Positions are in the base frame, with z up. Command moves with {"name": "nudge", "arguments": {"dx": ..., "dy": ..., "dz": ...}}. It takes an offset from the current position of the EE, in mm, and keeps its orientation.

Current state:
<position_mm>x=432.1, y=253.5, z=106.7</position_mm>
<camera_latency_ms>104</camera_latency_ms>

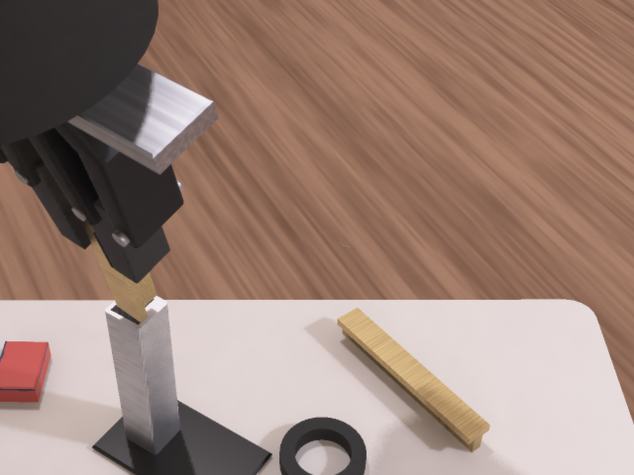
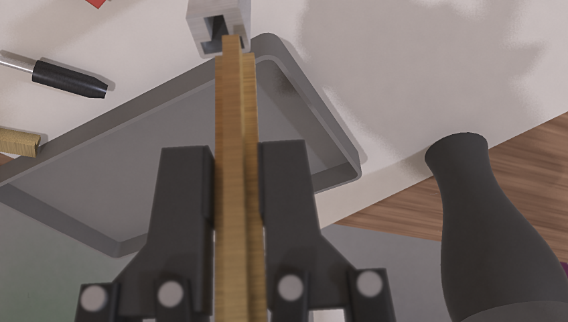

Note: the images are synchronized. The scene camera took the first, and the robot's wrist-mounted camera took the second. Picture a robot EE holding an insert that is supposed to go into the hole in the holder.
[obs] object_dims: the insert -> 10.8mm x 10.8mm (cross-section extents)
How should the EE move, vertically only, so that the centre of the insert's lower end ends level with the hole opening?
{"name": "nudge", "arguments": {"dx": 0.0, "dy": 0.0, "dz": -5.2}}
